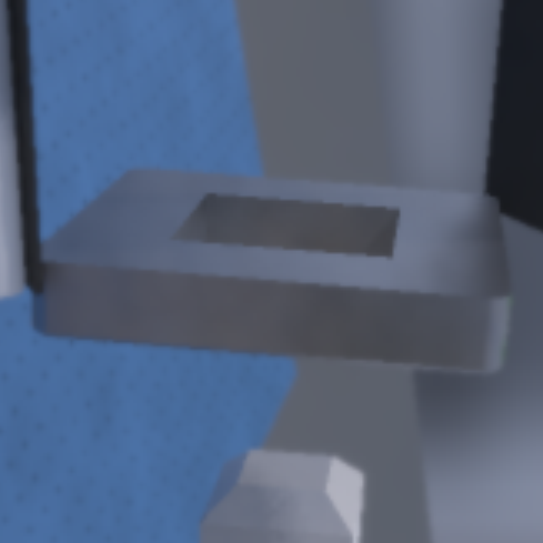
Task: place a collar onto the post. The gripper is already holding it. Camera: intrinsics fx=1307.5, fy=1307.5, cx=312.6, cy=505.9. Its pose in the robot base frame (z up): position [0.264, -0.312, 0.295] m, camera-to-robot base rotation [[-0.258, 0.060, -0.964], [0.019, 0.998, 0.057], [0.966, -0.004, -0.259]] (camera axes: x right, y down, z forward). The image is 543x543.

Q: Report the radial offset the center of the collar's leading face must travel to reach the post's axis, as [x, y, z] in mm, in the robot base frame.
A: [7.1, 3.1, 2.1]

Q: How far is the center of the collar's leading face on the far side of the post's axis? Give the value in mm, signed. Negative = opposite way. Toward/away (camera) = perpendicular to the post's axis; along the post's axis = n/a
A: 8

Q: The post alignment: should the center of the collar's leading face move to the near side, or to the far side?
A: near side

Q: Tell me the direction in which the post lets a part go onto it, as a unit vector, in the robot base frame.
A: [-0.35, 0.92, -0.16]

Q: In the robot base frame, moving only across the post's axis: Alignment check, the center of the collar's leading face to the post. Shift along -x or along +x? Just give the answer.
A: +x

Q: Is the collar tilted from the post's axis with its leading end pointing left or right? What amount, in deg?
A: 1° left

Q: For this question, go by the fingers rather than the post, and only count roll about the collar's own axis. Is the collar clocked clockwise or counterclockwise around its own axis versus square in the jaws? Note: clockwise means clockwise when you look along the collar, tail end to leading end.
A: clockwise

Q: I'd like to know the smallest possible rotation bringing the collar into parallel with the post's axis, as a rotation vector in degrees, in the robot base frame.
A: [1, 0, 0]

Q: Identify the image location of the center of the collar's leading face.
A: (289, 290)

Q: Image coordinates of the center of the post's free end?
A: (286, 469)

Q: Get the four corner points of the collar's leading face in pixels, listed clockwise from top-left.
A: (131, 226), (490, 255), (503, 377), (26, 336)

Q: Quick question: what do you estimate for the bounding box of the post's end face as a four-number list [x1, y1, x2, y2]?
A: [237, 449, 332, 490]

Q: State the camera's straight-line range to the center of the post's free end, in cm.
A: 8.4 cm

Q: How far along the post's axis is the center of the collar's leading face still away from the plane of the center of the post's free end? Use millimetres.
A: 9 mm

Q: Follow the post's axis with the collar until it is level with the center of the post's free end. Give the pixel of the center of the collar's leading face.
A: (284, 422)
